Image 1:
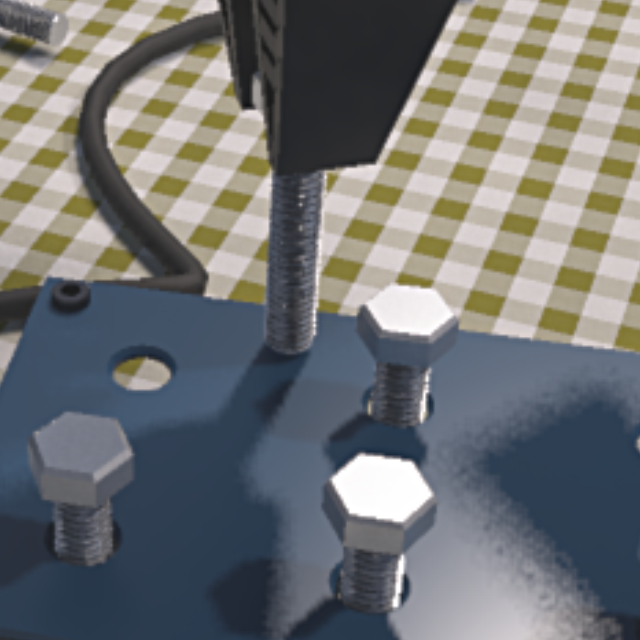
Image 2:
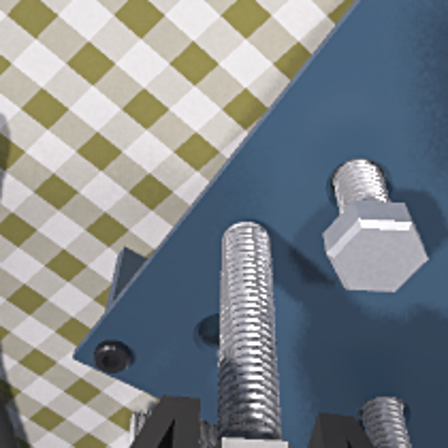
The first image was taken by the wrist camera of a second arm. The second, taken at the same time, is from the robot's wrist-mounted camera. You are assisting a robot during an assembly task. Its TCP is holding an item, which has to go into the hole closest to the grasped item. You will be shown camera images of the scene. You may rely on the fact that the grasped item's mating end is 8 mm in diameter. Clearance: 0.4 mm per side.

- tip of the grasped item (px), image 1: [288, 339]
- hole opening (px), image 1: [141, 367]
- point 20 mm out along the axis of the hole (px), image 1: [141, 263]
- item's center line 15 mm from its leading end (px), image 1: [293, 261]
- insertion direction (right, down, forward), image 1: [0.02, 0.78, 0.62]
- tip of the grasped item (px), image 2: [246, 239]
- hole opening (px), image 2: [222, 335]
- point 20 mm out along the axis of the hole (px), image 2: [220, 432]
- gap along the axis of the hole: 2 mm
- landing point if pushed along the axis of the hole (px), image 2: [246, 233]
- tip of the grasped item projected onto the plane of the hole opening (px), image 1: [287, 347]
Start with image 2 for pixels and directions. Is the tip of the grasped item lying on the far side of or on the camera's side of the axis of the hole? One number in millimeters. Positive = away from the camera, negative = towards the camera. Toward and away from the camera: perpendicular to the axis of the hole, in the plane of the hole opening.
-23
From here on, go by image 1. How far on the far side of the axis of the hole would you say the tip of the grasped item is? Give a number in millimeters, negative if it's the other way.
+6
